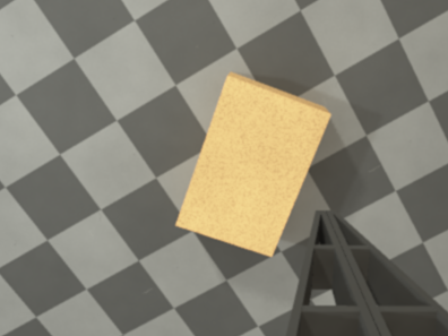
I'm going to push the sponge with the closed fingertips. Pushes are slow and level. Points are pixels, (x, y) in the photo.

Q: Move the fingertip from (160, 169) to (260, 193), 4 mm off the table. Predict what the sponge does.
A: It slides, and turns counterclockwise by about 40° (seen from above).
